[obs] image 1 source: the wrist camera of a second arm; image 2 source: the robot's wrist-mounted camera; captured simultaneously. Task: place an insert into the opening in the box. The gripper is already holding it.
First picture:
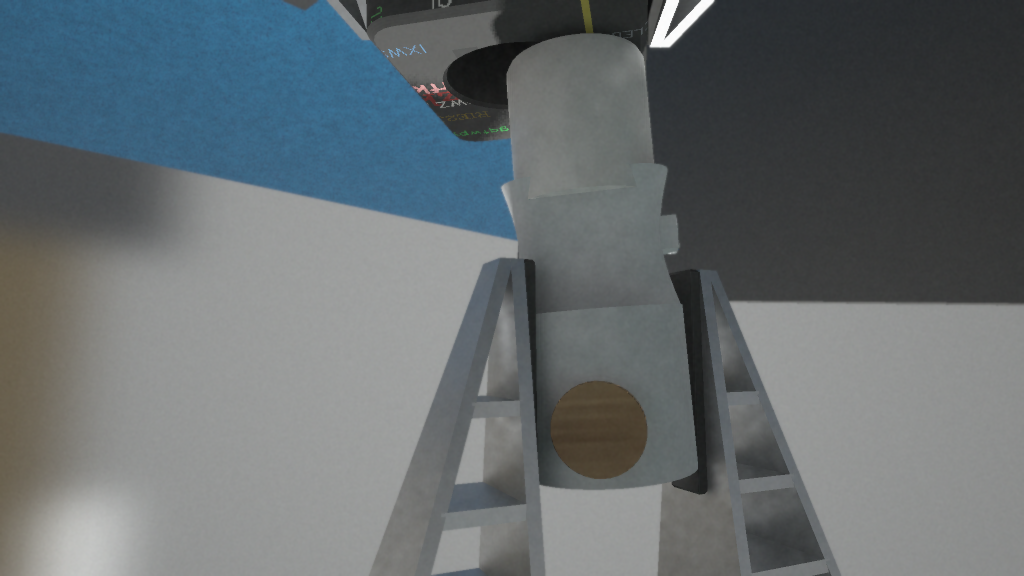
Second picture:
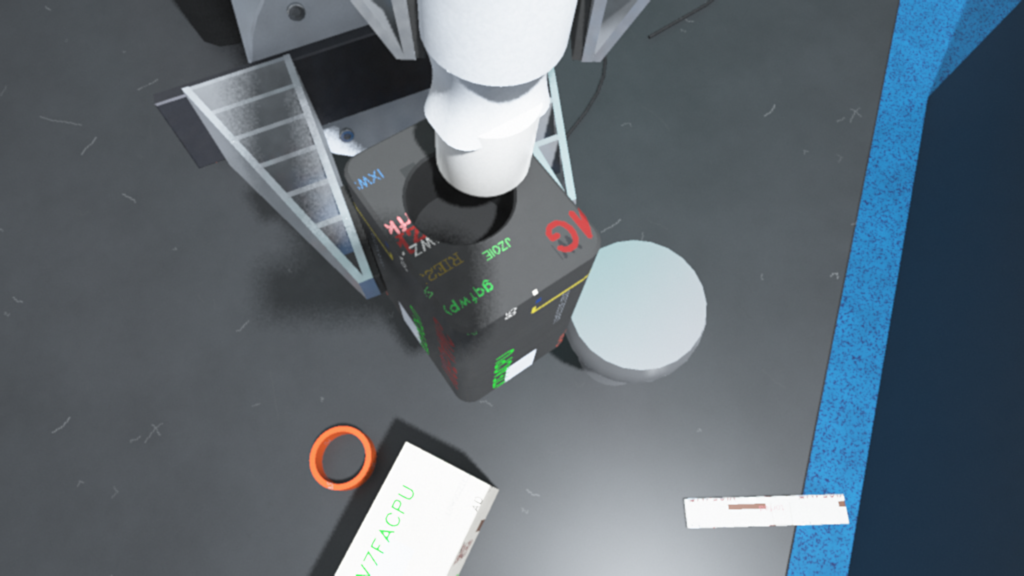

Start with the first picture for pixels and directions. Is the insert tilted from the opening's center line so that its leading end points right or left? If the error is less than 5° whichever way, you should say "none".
none
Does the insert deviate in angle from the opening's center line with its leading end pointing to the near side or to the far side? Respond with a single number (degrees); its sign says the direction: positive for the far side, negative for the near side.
-1
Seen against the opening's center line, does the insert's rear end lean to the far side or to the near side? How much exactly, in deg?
Far side, 1°
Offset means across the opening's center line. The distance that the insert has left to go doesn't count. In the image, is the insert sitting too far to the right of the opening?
Yes
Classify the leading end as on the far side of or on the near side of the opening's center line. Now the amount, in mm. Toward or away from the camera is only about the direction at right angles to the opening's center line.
Near side, 5 mm
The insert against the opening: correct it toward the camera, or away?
away
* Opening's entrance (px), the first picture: [520, 79]
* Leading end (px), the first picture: [573, 65]
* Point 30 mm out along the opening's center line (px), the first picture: [527, 264]
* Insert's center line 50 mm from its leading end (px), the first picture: [602, 400]
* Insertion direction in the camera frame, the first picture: [-0.04, -0.99, 0.10]
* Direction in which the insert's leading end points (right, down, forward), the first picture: [-0.07, -0.99, 0.09]
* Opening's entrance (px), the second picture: [460, 194]
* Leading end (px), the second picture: [483, 158]
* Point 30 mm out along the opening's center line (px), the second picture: [456, 101]
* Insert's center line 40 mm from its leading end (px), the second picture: [495, 13]
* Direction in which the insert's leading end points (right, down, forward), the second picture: [-0.09, 0.39, 0.91]
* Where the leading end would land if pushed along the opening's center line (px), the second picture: [483, 160]
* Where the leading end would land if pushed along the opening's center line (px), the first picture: [573, 60]
